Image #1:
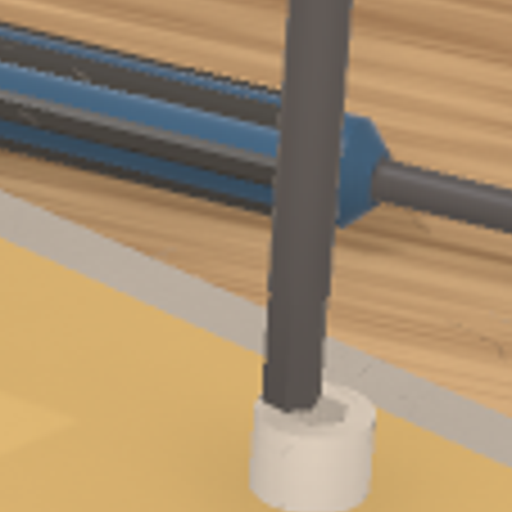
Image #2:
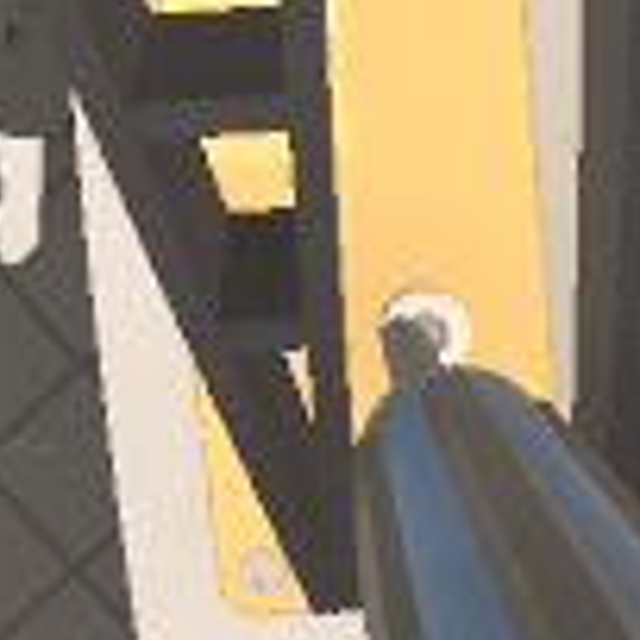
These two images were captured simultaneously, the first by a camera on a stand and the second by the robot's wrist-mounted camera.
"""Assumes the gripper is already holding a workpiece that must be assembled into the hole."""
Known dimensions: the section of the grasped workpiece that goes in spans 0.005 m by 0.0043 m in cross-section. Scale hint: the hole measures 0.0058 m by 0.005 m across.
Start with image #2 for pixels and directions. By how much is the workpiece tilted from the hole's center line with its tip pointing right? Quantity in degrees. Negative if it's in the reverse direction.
1
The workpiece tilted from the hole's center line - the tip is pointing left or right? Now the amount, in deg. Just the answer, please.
1 degree right
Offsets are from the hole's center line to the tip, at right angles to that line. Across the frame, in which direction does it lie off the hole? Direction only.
left
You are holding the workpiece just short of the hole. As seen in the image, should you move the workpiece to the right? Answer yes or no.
Yes
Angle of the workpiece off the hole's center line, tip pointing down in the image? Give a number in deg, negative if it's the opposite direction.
0
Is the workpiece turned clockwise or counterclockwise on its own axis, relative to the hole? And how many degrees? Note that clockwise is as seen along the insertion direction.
2 degrees clockwise
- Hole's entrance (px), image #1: (315, 409)
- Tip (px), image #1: (290, 400)
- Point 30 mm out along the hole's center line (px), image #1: (343, 75)
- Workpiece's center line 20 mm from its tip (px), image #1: (307, 179)
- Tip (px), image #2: (400, 336)
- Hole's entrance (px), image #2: (425, 335)
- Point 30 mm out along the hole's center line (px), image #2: (453, 377)
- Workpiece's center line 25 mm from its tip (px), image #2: (415, 371)
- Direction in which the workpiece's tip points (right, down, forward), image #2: [-0.10, -0.17, 0.98]
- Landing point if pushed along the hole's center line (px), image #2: (399, 334)
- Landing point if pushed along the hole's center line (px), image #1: (289, 419)
